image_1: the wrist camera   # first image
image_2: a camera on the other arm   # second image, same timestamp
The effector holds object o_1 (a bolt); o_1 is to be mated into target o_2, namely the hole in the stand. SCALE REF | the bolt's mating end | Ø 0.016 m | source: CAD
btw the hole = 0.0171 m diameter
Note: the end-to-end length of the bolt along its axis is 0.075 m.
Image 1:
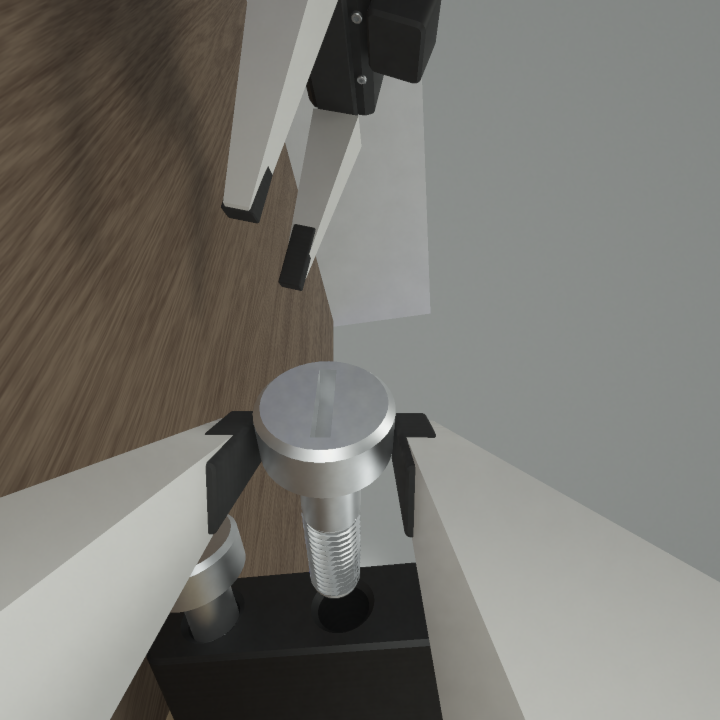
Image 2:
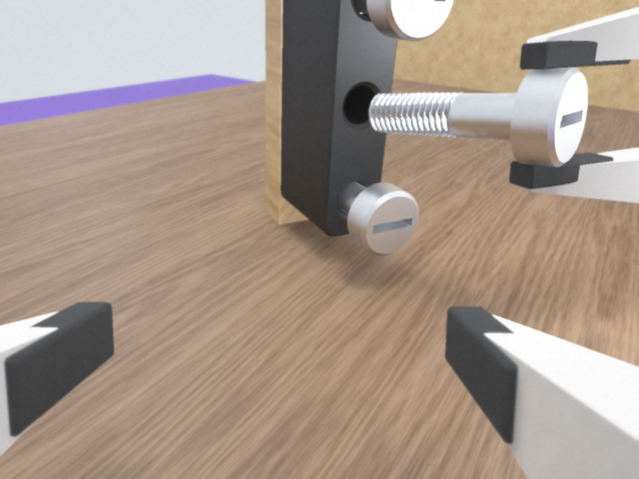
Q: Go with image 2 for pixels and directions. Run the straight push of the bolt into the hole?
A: No. Tilt the bolt's back end 14° down in the image and 14° towards the camera, pivoting on its tip. Then guide it straight in.
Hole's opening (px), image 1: (342, 603)
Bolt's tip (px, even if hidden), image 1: (335, 574)
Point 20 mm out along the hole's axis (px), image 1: (332, 555)
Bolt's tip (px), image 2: (379, 113)
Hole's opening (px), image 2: (362, 106)
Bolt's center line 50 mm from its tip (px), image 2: (494, 116)
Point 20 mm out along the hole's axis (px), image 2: (389, 116)
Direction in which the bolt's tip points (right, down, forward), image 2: [-0.71, -0.21, 0.67]
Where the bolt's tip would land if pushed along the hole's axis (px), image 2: (363, 106)
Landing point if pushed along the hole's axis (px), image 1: (341, 604)

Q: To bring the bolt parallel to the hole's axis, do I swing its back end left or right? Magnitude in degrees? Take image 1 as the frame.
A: Left, 4°

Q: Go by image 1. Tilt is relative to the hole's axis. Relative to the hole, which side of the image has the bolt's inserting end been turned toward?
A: Left
